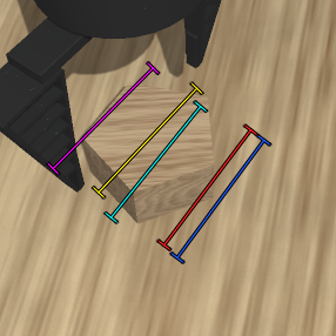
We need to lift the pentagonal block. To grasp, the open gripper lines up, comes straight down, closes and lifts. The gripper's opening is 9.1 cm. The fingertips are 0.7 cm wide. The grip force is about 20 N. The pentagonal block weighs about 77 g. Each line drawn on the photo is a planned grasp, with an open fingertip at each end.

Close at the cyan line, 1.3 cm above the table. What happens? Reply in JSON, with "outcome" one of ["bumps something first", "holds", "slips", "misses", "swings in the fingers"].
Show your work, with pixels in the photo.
Open fingertips: (111, 217) and (200, 106)
Way in: clear.
The fingers overlap it by 2.1 cm from their tips.
Width at the pads: 7.0 cm
Once gripped, the pads press on it about 20° from head-on.
Weight: about 77 g
Center of mass: (154, 151), 0.3 cm horizontally from the middle of where it's gripped
The pads can hold that.
Answer: {"outcome": "holds"}
